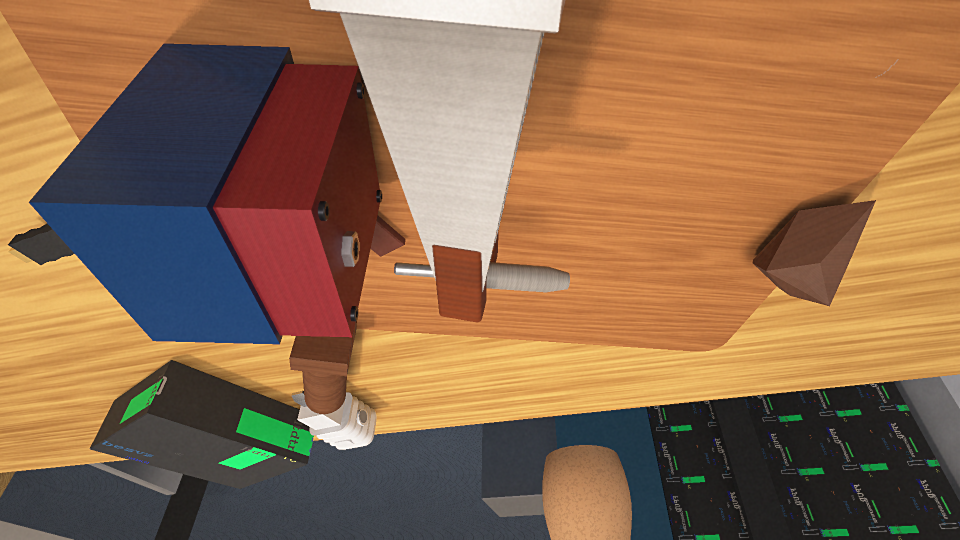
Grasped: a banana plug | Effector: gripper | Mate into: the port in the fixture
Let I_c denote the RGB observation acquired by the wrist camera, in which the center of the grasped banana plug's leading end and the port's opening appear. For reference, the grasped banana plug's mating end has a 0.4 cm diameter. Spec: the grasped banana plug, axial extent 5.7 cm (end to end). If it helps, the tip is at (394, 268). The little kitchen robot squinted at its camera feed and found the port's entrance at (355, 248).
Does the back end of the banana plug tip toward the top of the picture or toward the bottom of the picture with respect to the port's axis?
down

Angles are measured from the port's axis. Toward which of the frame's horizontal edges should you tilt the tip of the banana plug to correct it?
Toward the bottom edge

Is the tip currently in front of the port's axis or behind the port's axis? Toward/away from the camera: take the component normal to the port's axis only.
behind

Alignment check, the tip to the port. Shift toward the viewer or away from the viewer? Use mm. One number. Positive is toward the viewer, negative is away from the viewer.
+7.1

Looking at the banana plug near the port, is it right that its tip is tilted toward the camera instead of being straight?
Yes
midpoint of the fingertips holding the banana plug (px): (469, 283)
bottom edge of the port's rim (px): (355, 256)
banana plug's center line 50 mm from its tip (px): (547, 279)
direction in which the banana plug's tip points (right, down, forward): [-0.99, -0.07, -0.12]
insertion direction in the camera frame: [-1.00, -0.03, -0.01]
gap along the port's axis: 10.7 mm
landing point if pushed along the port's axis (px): (360, 267)
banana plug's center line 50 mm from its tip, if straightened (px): (551, 272)
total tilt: 7 degrees
